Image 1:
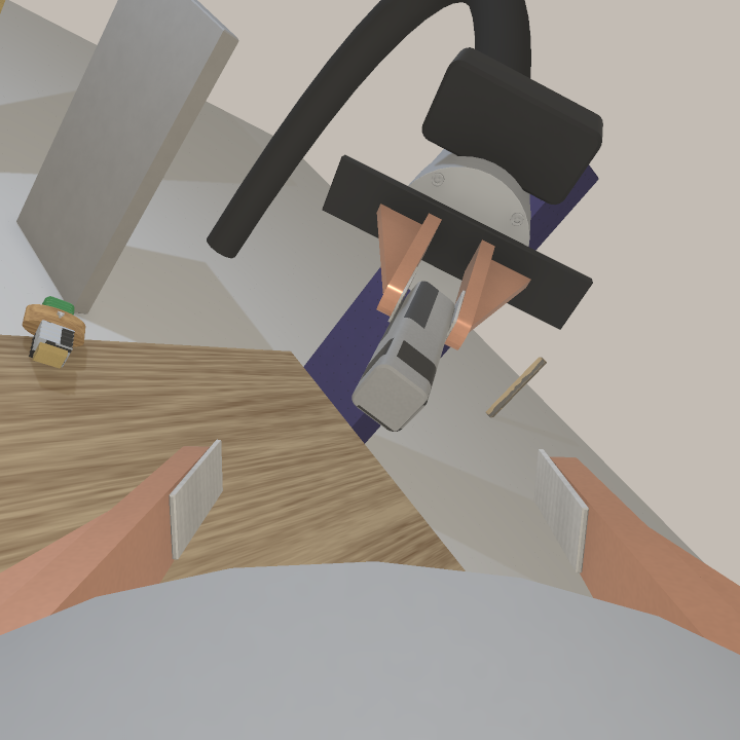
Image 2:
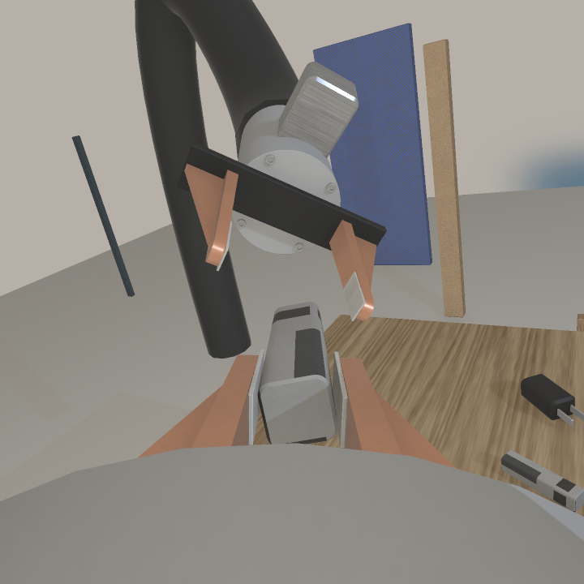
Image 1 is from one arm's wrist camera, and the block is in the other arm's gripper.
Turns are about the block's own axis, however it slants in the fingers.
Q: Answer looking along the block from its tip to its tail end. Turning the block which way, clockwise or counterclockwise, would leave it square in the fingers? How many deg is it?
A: counterclockwise, 12°
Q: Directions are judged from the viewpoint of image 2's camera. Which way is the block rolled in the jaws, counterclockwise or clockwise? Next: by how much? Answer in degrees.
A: counterclockwise, 12°
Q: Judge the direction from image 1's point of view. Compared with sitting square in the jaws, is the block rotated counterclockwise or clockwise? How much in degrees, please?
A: clockwise, 12°
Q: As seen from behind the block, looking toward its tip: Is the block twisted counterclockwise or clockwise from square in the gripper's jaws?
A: counterclockwise
